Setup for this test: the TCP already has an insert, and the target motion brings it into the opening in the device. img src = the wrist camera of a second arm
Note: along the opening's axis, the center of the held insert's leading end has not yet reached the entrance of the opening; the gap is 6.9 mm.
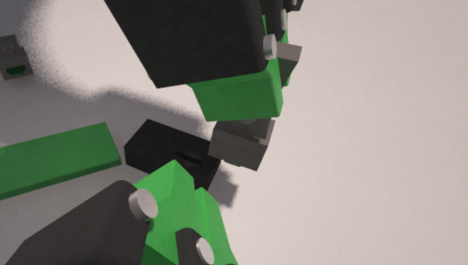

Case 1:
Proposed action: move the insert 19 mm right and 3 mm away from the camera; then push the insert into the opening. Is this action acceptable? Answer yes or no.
No. That move goes the wrong way. Shift the insert 19 mm left and 3 mm away from the camera. Then slide it straight in.
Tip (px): [232, 163]
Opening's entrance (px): [188, 158]
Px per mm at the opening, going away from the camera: 1.6
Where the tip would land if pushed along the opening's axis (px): [228, 173]
